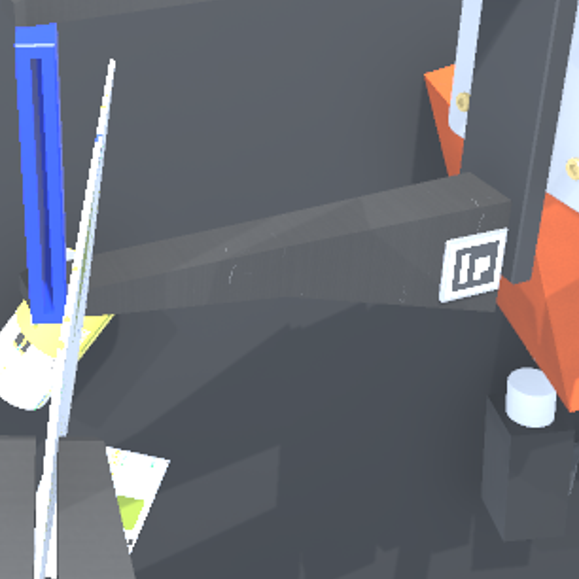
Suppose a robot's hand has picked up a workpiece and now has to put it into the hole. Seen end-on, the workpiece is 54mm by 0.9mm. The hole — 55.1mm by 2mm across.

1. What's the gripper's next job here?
Swing the workpiece's back end 7 deg right, pivoting on its tip. Twist it 7 deg counterclockwise, as seen from its back end. Move the workpiece 10.3 mm left. Then push it straight in.
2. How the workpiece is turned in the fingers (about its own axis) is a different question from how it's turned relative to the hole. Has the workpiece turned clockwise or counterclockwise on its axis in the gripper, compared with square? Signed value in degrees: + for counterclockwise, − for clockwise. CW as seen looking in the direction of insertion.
-5
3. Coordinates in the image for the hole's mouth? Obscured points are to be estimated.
(42, 193)
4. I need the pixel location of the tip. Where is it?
(97, 191)
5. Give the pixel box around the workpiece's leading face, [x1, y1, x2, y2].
[81, 66, 114, 303]
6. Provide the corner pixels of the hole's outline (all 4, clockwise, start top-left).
(30, 60), (41, 60), (53, 312), (43, 312)
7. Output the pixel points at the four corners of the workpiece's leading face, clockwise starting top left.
(109, 66), (114, 67), (86, 303), (81, 303)
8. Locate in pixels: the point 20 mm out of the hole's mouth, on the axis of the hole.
(41, 250)
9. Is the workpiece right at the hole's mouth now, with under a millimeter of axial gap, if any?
yes
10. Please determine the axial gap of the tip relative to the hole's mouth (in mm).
0.4 mm
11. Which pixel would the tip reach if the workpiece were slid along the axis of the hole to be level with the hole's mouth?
(97, 190)
